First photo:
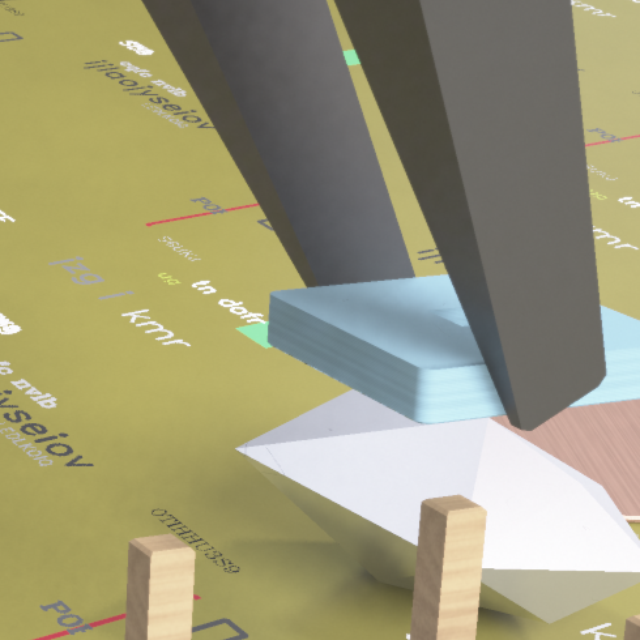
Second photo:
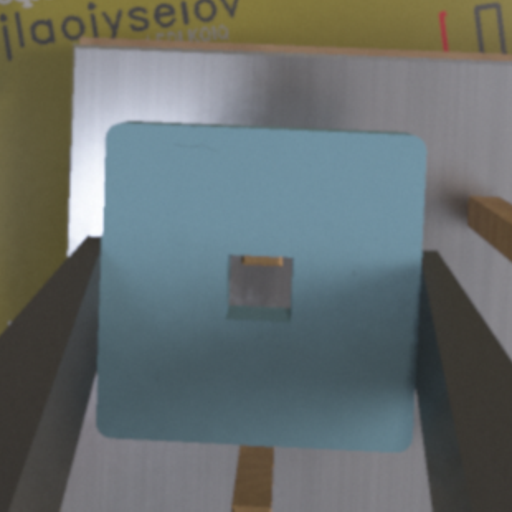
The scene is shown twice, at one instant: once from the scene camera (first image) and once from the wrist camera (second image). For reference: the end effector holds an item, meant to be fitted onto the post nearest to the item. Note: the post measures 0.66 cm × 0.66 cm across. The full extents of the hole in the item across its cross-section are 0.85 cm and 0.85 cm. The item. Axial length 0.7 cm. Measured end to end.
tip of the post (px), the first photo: [454, 502]
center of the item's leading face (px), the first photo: [466, 367]
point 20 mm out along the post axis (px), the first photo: [466, 367]
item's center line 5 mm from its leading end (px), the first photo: [469, 332]
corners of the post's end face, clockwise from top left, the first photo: [426, 498], [459, 494], [482, 506], [448, 511]
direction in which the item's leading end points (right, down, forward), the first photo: [-0.02, 0.94, 0.33]
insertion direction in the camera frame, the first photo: [-0.01, 0.95, 0.33]
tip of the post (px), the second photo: [262, 245]
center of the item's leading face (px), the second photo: [260, 275]
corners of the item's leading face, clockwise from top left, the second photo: [116, 119], [418, 132], [404, 431], [106, 416]
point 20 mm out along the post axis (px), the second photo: [257, 272]
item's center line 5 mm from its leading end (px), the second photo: [259, 284]
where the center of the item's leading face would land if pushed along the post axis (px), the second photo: [265, 248]
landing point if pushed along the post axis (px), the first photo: [454, 504]
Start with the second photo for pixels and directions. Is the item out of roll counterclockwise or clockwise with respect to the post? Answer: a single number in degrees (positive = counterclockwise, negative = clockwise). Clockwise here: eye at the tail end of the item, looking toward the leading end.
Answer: 0
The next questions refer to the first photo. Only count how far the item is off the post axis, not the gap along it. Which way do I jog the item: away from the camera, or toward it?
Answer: away
